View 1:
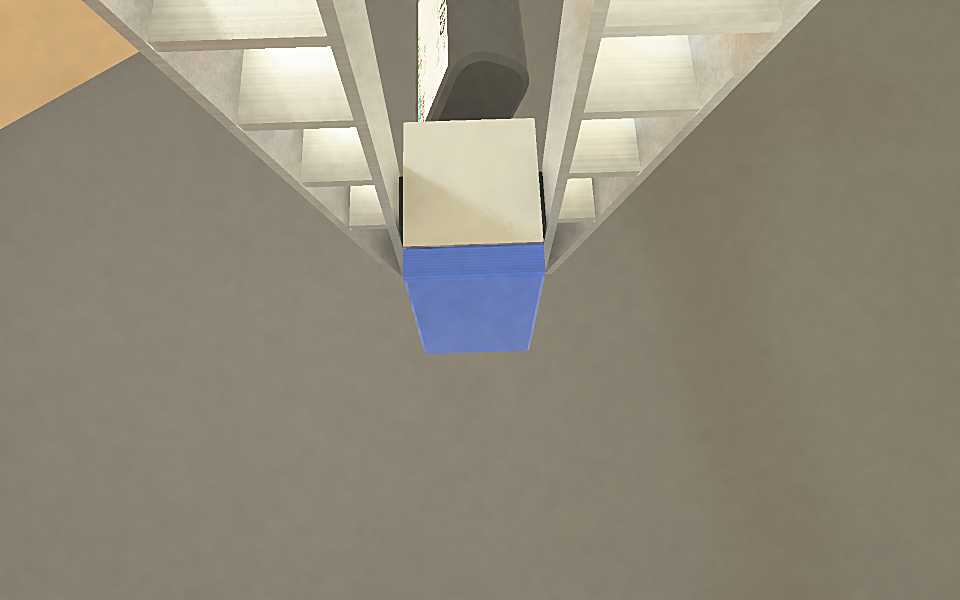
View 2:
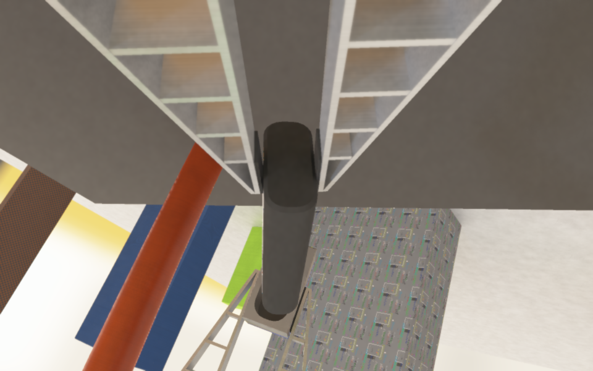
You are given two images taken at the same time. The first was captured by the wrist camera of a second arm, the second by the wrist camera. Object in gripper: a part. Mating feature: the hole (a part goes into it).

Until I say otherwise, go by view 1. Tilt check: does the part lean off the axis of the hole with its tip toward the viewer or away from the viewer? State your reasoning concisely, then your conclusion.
Tip at (469, 128)
30 mm back along its center line: (464, 41)
If it were straight, that would be at (465, 16)
The difference has a component of 21.8 px away from the viewer
At about 3.04 px/mm, that's 21.8 / 3.04 = 7.2 mm
Its rear end leans asin(7.2 / 30) = 14° that way, so its tip points toward the viewer
Final answer: Toward
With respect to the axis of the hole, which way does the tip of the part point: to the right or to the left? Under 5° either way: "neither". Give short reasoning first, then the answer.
Tip at (469, 128)
30 mm back along its center line: (464, 41)
If it were straight, that would be at (465, 16)
The difference has a component of 1.7 px to the left
At about 4.3 px/mm, that's 1.7 / 4.3 = 0.4 mm
Its rear end leans asin(0.4 / 30) = 1° that way, so its tip points to the right
Final answer: neither
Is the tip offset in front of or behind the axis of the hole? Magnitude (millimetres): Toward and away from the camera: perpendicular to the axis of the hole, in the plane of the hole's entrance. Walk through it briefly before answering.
Tip at (469, 128), hole at (471, 181)
Gap along the axis ≈ 12.8 mm
Pushed straight in, it lands at (470, 181)
Its miss has a component of 0.0 px toward the viewer
Scale that way ≈ 2.44 px/mm
Offset = 0.0 / 2.44 = 0.0 mm
Final answer: 0.0 mm
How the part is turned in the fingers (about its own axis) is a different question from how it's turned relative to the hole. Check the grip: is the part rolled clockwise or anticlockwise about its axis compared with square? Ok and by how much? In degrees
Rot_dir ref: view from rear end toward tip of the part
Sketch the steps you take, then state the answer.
Across its tip, its midline runs from (438, 120) to (498, 136)
Square in the fingers, that would run from (438, 120) to (499, 136)
So it's rolled about 1° anticlockwise
Final answer: Anticlockwise, 1°
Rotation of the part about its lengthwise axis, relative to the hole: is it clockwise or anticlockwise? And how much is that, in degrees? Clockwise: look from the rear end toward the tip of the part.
Anticlockwise, 22°
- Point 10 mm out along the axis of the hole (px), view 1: (469, 139)
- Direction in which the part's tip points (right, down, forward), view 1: [0.05, 0.83, -0.56]
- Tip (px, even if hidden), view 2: (279, 276)
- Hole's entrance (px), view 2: (280, 281)
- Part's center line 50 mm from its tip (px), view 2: (284, 219)
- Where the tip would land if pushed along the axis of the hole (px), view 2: (280, 281)
